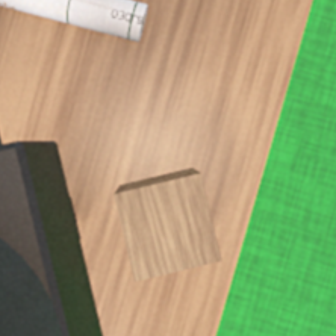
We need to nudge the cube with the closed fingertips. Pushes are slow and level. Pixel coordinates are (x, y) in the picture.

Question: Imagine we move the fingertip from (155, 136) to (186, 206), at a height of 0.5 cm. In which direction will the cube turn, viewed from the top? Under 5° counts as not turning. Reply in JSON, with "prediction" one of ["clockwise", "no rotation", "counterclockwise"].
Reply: {"prediction": "clockwise"}
